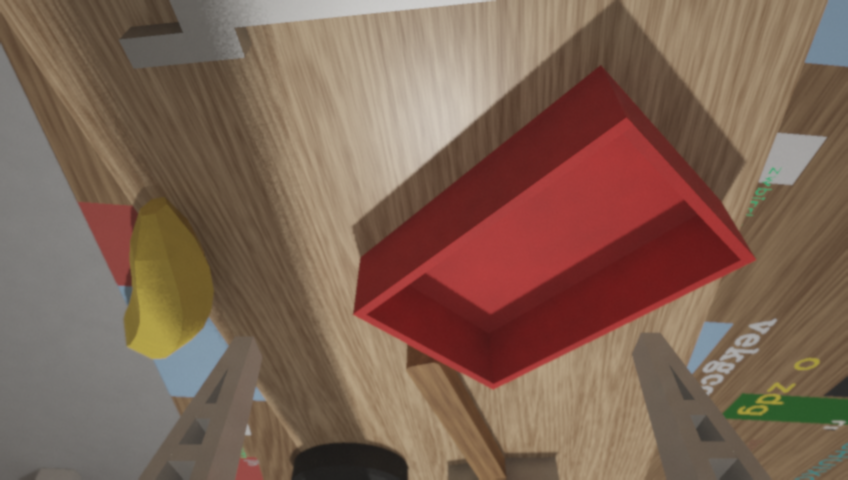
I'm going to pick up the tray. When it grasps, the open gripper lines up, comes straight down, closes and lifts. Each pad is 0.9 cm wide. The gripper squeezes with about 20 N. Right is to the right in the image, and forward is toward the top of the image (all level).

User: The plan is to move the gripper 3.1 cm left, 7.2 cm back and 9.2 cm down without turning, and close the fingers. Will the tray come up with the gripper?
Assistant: Yes.

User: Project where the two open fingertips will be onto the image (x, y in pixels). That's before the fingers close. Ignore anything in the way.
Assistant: (270, 268) and (470, 265)

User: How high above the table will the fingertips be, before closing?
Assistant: 0.6 cm

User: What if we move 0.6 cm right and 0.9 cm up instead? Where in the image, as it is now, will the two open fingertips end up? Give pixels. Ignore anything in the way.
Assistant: (274, 378) and (672, 375)

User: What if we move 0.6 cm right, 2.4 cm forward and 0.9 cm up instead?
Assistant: (250, 320) and (710, 315)

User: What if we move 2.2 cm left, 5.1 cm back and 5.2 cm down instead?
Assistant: (260, 308) and (502, 305)

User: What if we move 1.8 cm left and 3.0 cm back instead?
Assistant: (220, 406) and (544, 404)

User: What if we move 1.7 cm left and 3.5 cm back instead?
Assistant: (227, 415) and (544, 413)

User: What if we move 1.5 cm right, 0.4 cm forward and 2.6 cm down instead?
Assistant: (329, 258) and (668, 254)
